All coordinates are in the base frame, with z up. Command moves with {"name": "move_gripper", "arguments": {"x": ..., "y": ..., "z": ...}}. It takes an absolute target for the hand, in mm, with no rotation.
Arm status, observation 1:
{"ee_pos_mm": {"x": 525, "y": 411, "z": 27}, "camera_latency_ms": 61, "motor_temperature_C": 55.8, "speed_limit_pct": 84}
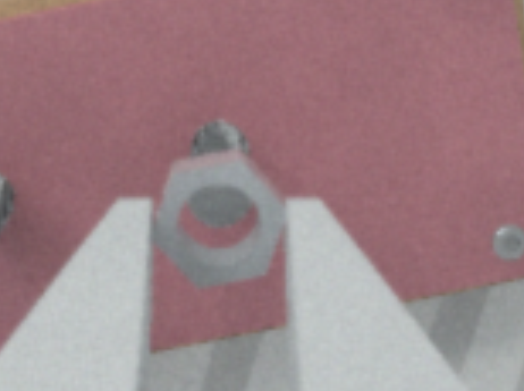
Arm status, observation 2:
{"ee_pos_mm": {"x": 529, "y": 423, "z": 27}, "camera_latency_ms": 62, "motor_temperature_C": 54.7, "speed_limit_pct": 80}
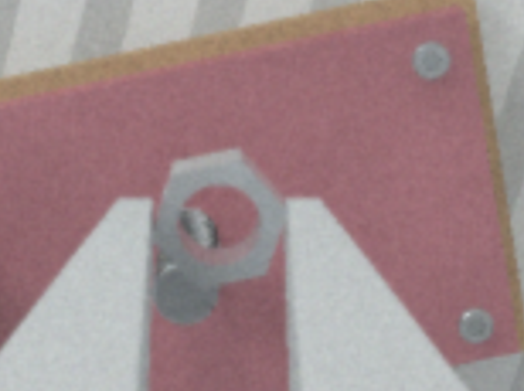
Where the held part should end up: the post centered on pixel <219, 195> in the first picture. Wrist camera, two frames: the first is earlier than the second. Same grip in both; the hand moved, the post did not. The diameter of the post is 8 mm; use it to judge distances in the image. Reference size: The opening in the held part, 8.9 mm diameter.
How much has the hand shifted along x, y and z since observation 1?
{"x": 4, "y": 12, "z": 0}
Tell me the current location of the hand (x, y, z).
{"x": 529, "y": 423, "z": 27}
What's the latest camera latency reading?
62 ms
